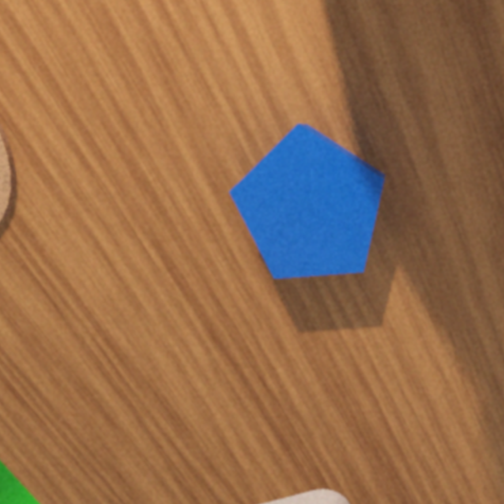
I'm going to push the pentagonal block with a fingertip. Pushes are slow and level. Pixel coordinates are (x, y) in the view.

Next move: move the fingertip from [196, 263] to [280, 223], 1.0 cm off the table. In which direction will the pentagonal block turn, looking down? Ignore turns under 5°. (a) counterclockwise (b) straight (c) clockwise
b
